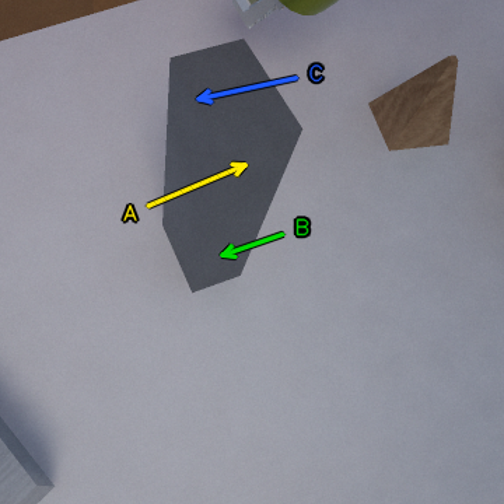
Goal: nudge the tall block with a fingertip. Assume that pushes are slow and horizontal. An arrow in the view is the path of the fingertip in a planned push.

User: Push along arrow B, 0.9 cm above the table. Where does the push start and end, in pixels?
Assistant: From (282, 234) to (222, 255)

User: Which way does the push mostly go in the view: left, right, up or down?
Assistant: left

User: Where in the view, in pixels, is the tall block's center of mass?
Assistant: (212, 190)

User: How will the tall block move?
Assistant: It slides, and turns clockwise by about 30° (seen from above).
